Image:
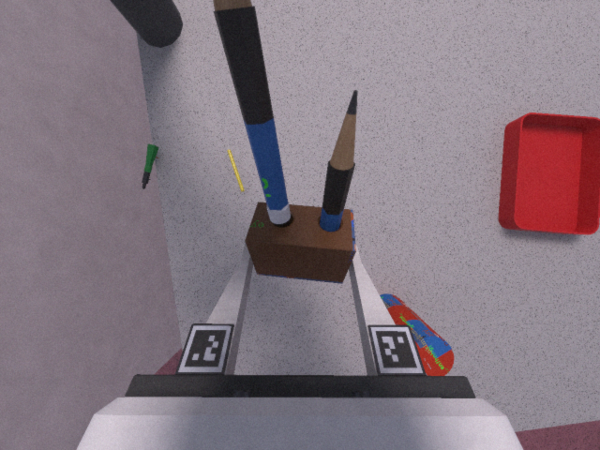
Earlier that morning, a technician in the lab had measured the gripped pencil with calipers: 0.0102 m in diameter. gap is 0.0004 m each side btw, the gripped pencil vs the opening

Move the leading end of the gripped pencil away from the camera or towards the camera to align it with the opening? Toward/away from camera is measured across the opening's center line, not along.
Away
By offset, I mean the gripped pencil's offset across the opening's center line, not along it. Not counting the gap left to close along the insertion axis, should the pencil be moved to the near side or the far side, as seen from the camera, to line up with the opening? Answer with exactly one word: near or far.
far
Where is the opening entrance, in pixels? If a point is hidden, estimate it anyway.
(282, 217)
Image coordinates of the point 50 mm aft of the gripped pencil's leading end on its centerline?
(254, 103)
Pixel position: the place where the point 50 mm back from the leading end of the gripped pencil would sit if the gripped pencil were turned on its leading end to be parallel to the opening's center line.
(268, 105)
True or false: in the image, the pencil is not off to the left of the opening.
False
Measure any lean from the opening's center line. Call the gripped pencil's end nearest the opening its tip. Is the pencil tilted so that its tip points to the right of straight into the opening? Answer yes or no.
yes
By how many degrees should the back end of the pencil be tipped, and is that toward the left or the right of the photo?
5°, toward the right.
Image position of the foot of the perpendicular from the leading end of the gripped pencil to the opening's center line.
(282, 212)
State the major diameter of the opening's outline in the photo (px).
21 px
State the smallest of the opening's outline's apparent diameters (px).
16 px
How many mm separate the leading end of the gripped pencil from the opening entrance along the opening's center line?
3.8 mm
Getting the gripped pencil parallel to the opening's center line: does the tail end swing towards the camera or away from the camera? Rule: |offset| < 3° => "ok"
Towards
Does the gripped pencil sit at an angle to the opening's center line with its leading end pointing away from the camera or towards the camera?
Towards
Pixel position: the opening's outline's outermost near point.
(283, 226)
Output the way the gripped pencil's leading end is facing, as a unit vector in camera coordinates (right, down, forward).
[0.08, 0.67, 0.74]
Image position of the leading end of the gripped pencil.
(280, 217)
